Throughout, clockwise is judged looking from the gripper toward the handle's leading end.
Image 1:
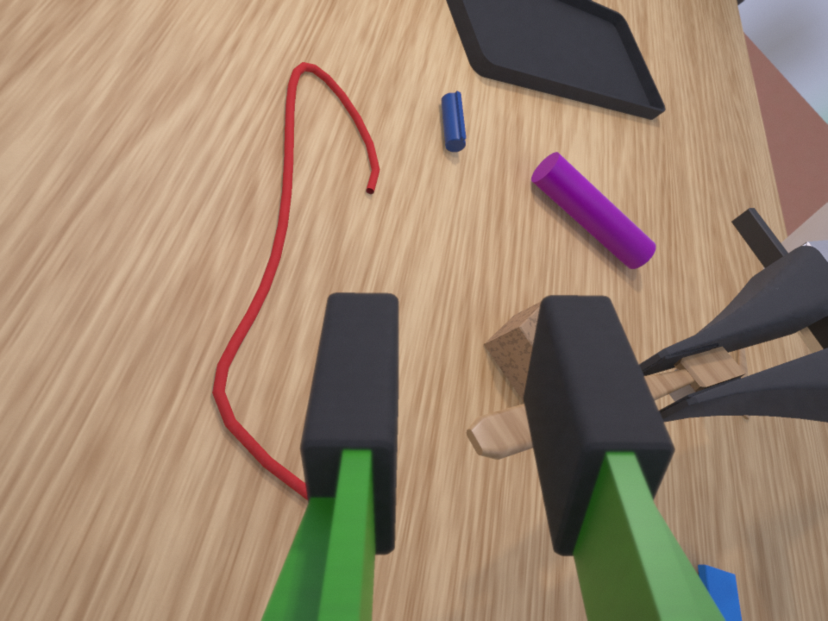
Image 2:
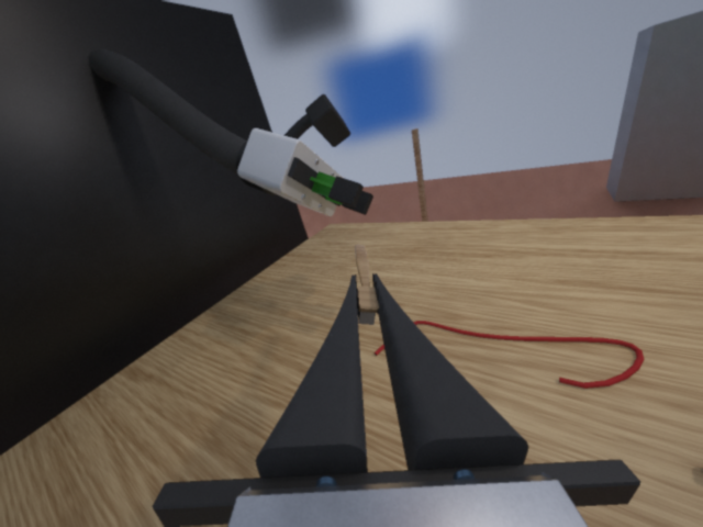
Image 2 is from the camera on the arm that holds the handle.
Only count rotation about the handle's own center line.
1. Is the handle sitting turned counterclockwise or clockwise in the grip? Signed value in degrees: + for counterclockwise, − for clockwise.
-8.6
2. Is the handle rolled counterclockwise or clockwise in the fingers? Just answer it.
Clockwise
